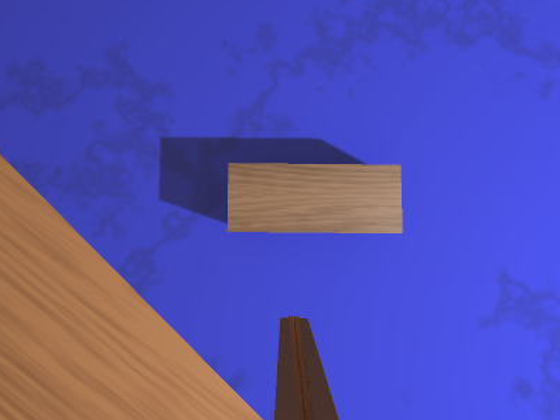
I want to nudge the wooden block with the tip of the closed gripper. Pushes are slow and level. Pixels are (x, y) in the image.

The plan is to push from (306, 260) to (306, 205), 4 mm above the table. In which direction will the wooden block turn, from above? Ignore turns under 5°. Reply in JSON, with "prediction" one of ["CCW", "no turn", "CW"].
{"prediction": "no turn"}
